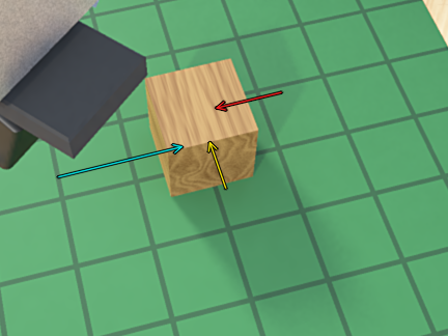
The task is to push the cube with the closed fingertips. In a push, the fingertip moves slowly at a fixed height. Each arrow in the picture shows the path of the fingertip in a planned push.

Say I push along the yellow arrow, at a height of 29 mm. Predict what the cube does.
It slides along with almost no turn.
